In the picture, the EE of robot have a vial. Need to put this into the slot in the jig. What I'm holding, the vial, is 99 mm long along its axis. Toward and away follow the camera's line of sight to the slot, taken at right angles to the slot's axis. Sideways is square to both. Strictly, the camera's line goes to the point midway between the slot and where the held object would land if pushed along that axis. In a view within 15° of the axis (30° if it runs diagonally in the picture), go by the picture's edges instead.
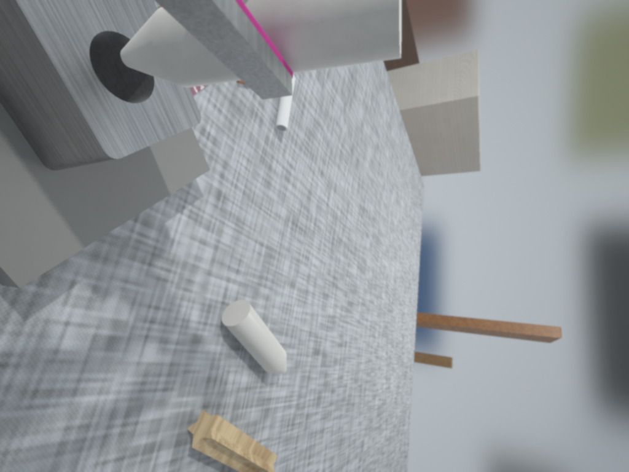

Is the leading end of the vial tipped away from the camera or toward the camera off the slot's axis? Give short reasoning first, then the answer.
Leading end at (127, 58)
50 mm back along its center line: (247, 36)
If it were straight, that would be at (228, 15)
The difference has a component of 12.1 px away from the camera
At about 1.73 px/mm, that's 12.1 / 1.73 = 7.0 mm
Its rear end leans asin(7.0 / 50) = 8° that way, so its leading end points toward the camera
So: toward

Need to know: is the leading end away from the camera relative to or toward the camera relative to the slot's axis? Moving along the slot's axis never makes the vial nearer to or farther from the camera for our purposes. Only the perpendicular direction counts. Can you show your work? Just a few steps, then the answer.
Leading end at (127, 58), slot at (124, 68)
Gap along the axis ≈ 7.8 mm
Pushed straight in, it lands at (115, 63)
Its miss has a component of 5.7 px toward the camera
Scale that way ≈ 2.06 px/mm
Offset = 5.7 / 2.06 = 2.8 mm
So: toward

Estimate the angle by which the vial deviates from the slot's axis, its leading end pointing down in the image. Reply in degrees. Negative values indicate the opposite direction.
-8
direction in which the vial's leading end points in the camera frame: [-0.96, -0.01, 0.28]
